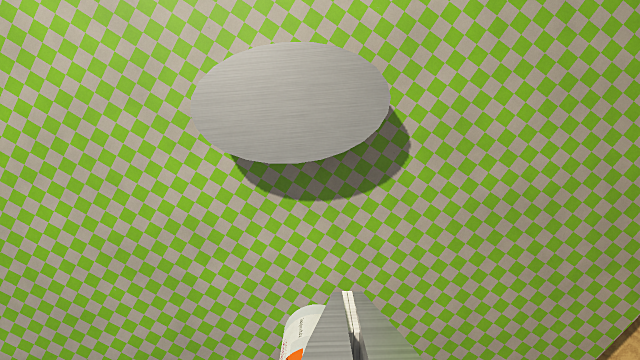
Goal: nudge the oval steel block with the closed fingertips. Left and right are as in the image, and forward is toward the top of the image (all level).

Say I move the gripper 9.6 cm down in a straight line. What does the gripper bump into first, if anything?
Nothing
